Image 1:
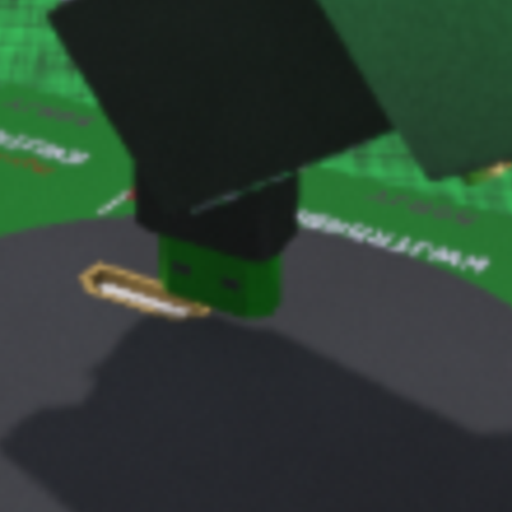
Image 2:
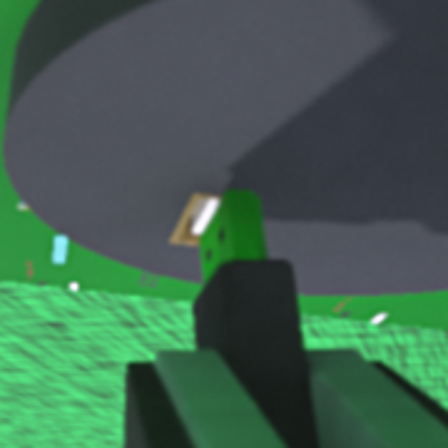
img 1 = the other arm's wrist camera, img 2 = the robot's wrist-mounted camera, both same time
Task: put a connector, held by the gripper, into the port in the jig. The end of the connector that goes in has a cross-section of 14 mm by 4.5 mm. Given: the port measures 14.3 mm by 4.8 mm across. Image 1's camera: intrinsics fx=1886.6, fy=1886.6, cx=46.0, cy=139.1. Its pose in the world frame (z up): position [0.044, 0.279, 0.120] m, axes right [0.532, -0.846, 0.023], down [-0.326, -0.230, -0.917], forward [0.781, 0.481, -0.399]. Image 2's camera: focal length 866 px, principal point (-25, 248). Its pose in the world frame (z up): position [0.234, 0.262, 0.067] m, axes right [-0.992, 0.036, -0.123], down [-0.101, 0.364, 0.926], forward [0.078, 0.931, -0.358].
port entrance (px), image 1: (144, 293)
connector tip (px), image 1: (215, 298)
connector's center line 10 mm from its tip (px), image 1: (215, 222)
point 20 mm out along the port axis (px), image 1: (152, 133)
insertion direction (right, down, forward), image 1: [-0.02, 0.92, 0.40]
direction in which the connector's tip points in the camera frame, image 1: [0.04, 0.87, 0.49]
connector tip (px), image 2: (229, 212)
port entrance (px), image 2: (206, 222)
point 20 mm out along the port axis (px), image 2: (202, 368)
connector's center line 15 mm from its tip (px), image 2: (244, 331)
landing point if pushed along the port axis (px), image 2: (230, 192)
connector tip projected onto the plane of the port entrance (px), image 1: (214, 319)
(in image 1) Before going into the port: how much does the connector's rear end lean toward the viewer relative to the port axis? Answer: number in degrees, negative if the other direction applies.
+7
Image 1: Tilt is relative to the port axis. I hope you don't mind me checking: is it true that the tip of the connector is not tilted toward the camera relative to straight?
Yes
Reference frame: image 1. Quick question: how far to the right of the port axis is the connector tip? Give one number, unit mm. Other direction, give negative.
+8
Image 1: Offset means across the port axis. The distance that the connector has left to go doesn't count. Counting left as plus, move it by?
8 mm
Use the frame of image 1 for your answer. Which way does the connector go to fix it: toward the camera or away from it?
Away from the camera, 5 mm.
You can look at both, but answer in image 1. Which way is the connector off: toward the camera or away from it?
Toward the camera, 5 mm.
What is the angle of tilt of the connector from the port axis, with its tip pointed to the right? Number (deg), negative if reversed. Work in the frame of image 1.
+3
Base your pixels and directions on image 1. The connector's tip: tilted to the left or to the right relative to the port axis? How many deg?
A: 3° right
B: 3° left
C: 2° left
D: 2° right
A
